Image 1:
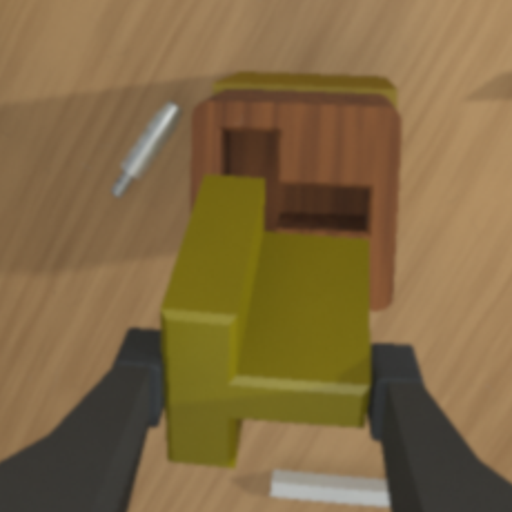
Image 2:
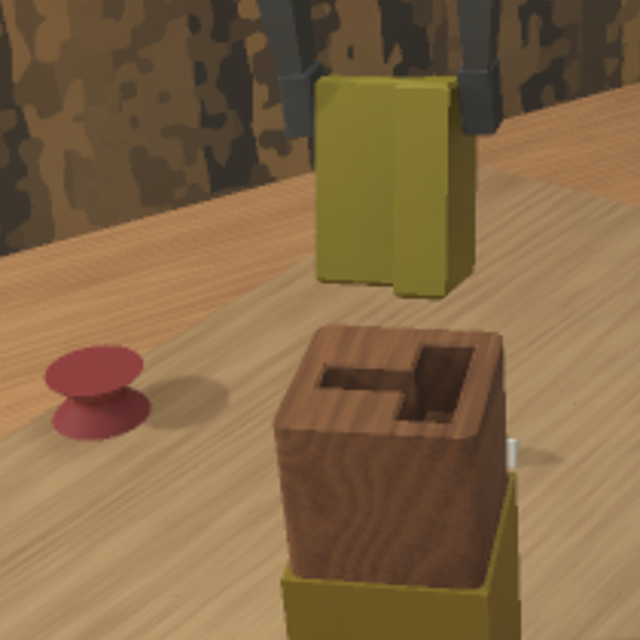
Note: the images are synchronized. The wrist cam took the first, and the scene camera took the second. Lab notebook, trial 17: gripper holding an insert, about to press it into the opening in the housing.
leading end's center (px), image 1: (286, 250)
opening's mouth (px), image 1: (293, 208)
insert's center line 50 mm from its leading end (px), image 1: (265, 399)
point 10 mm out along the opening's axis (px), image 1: (291, 216)
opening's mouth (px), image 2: (392, 378)
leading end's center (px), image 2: (390, 284)
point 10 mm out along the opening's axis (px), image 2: (389, 344)
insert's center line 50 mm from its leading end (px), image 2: (392, 83)
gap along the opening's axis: 25 mm
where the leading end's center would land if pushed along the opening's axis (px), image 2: (396, 368)
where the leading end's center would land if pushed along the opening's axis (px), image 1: (292, 226)

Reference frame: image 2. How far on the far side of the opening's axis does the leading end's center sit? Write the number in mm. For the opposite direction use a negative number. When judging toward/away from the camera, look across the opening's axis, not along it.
4

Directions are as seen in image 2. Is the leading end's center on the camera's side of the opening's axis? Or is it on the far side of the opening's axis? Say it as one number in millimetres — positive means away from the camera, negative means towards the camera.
4

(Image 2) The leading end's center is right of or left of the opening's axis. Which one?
right

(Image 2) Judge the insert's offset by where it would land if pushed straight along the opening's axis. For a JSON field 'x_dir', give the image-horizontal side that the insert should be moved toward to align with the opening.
left

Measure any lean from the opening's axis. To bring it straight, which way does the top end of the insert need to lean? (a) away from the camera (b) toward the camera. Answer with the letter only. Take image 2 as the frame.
b

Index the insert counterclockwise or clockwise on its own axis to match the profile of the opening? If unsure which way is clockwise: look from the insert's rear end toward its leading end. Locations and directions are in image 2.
counterclockwise

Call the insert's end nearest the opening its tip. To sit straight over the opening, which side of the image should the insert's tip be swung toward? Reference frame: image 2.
Right

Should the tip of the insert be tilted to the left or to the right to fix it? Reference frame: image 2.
The tip should be tilted to the right.
